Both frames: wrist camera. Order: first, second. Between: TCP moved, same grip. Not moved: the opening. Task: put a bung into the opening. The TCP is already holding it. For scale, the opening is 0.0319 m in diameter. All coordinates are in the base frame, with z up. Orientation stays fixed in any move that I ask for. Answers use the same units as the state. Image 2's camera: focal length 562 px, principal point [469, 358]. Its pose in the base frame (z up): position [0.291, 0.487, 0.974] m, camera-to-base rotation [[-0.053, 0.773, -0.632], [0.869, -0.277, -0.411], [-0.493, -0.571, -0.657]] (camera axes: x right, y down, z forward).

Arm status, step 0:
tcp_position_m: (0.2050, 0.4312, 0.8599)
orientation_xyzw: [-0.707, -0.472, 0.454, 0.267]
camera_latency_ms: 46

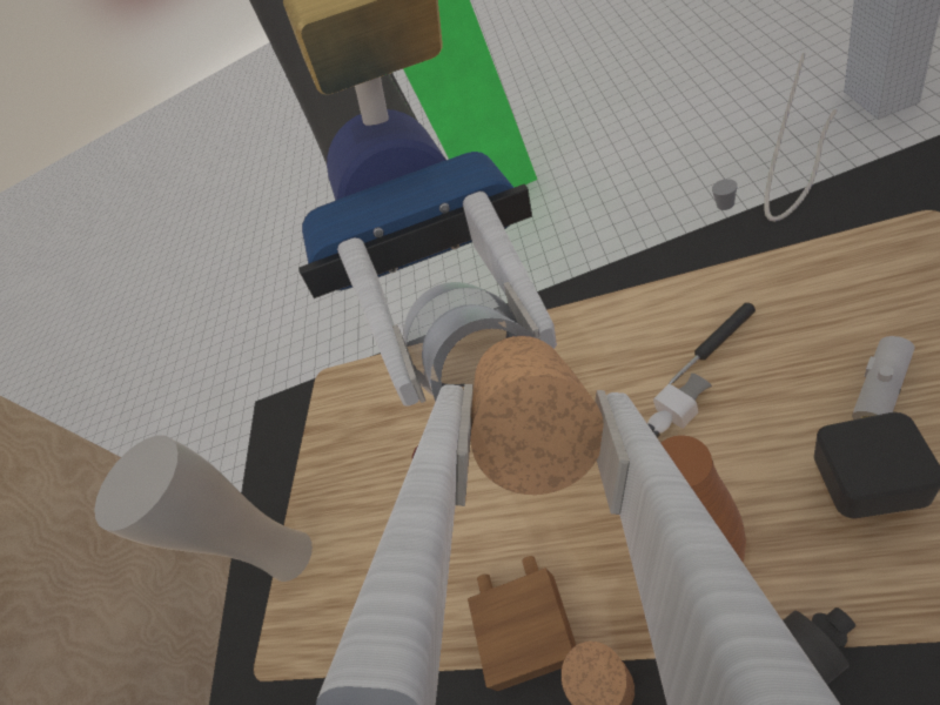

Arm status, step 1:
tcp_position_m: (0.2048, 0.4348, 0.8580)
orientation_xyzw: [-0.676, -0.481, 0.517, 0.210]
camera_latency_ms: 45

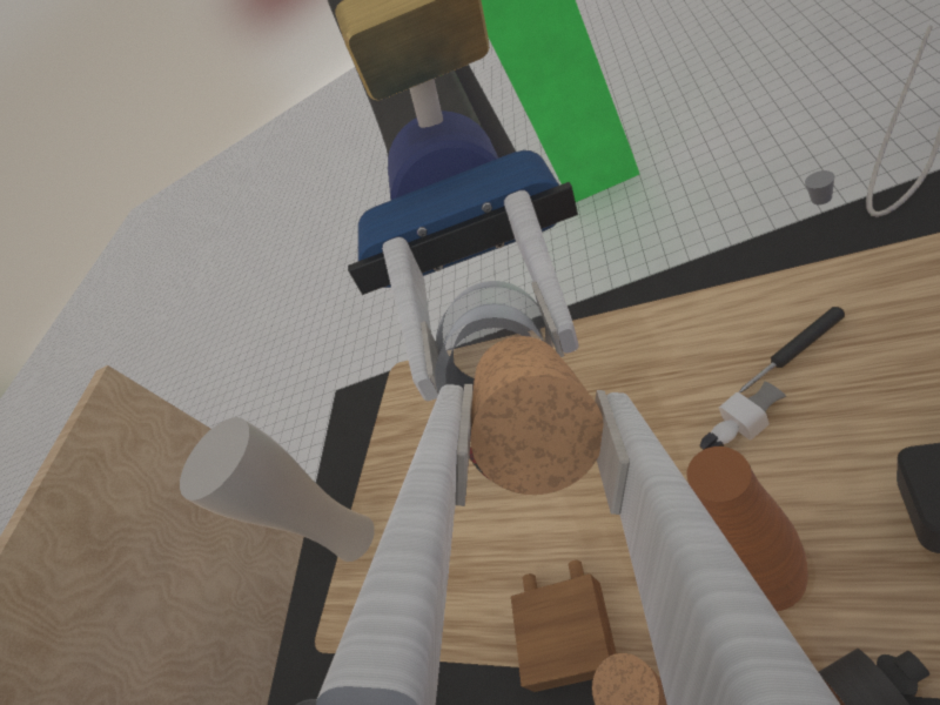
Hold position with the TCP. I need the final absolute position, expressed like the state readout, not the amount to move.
(0.2048, 0.4348, 0.8580)
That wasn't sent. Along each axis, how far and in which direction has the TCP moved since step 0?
(-0.0002, 0.0036, -0.0019)
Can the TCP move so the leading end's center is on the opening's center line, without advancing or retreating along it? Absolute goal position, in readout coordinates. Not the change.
(0.2056, 0.4276, 0.8610)
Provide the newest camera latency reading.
45 ms
